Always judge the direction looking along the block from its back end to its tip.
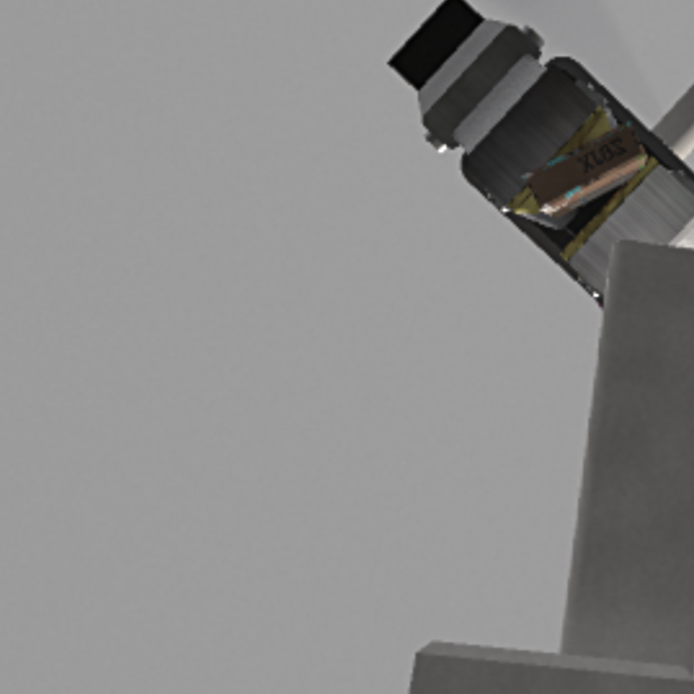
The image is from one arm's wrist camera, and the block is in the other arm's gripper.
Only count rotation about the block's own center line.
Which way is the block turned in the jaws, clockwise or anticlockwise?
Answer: Anticlockwise
